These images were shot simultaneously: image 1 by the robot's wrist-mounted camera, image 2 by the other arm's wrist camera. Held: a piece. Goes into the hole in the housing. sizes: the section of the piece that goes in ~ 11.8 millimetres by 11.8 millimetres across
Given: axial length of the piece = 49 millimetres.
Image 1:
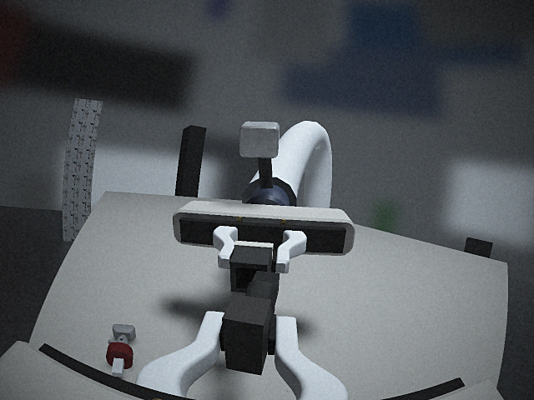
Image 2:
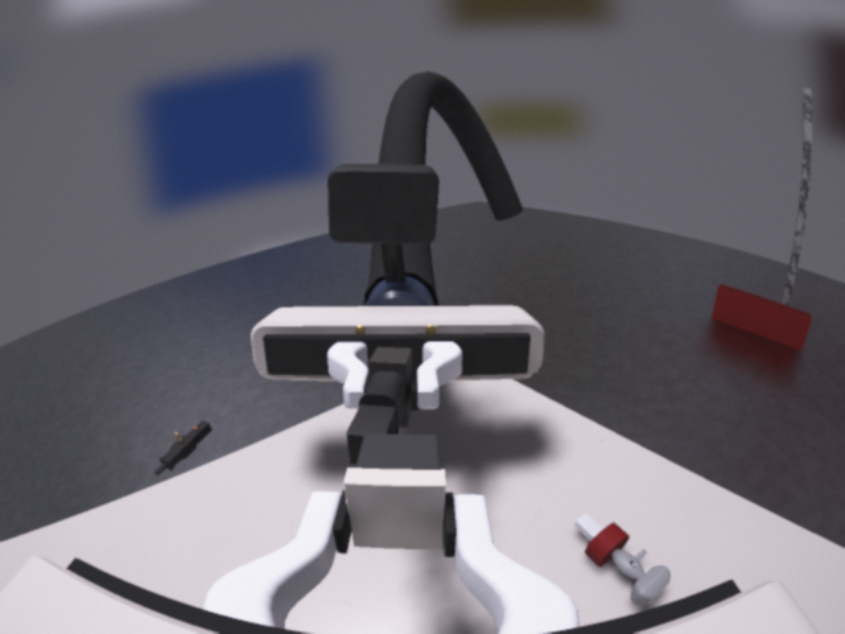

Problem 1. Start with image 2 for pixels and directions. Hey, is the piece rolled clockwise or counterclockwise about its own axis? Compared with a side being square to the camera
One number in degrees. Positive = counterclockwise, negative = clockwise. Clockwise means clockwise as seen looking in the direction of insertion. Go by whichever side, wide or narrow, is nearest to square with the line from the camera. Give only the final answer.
-21.0

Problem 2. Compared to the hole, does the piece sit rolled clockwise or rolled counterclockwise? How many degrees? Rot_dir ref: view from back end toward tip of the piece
Counterclockwise, 0.2 degrees

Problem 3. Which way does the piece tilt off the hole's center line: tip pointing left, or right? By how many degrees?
Left, 5.6 degrees

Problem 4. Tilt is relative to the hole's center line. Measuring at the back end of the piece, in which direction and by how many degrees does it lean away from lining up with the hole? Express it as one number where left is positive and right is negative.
-5.6°

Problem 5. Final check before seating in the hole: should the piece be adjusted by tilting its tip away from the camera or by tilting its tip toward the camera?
It should be adjusted by tilting its tip 2.8° toward the camera.

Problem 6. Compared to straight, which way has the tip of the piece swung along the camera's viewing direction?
Away from the camera
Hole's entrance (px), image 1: (248, 279)
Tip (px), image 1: (267, 281)
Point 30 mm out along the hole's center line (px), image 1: (238, 315)
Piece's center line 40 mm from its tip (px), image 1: (249, 332)
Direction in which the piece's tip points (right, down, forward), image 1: [0.18, -0.20, 0.96]
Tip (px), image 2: (366, 451)
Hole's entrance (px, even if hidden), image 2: (401, 461)
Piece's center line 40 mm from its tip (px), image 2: (391, 389)
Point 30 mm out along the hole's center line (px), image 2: (406, 411)
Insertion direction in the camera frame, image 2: [-0.01, 0.27, -0.96]
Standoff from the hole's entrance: 2.9 mm
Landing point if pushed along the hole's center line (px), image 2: (365, 456)
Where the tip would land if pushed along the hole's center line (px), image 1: (268, 278)

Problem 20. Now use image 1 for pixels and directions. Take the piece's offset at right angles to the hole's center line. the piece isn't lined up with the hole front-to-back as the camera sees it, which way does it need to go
back, away from the camera

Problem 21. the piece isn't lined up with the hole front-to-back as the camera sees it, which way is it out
forward, toward the camera
